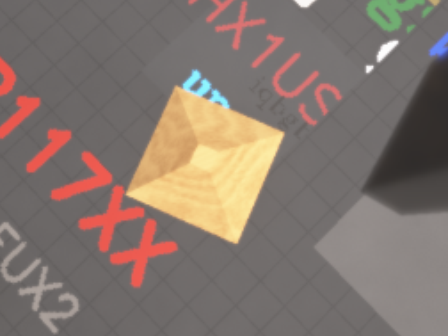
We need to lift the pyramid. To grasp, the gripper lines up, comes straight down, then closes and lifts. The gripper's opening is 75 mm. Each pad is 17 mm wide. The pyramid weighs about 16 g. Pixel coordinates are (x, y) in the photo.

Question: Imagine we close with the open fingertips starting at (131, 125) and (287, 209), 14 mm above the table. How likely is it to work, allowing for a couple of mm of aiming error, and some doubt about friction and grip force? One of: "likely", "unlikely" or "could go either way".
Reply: unlikely
